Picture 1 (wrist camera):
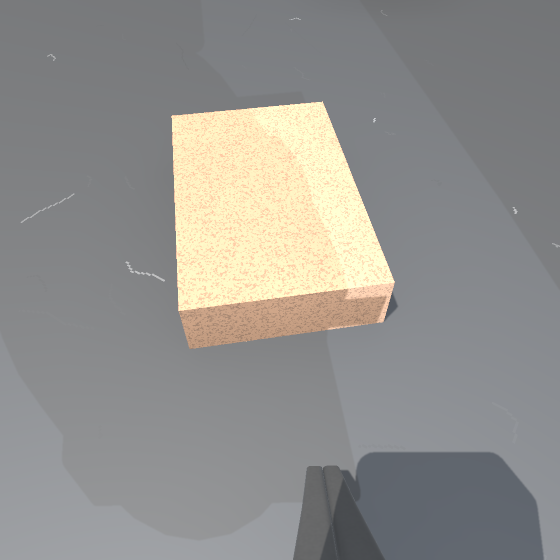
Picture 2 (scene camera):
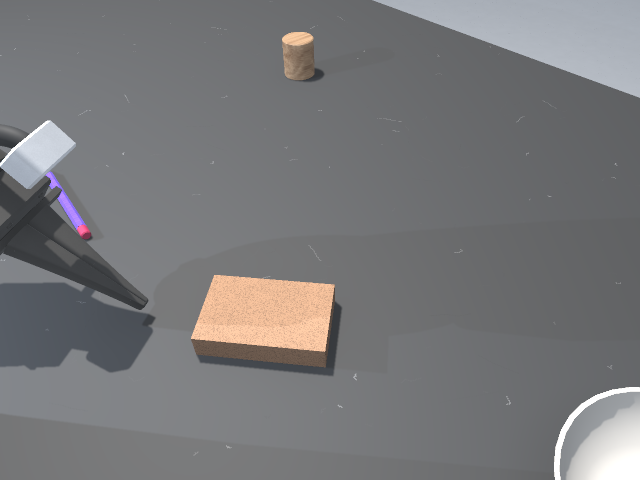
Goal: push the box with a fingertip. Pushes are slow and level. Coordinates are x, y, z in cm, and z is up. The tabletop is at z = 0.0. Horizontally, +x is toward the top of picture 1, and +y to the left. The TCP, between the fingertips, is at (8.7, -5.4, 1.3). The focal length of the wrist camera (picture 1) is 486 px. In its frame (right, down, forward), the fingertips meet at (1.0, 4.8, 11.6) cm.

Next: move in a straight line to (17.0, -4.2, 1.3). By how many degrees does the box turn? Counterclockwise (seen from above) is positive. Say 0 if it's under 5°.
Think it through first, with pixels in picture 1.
The push goes from (322, 482) to (273, 234).
In picture 1, it goes mostly up.
The center of mass is at (265, 207). Projected to the push's height, it's at (265, 202).
The push's line passes through the center of mass.
Pushing up, through the center of mass, slides it with almost no turn.
Answer: 0
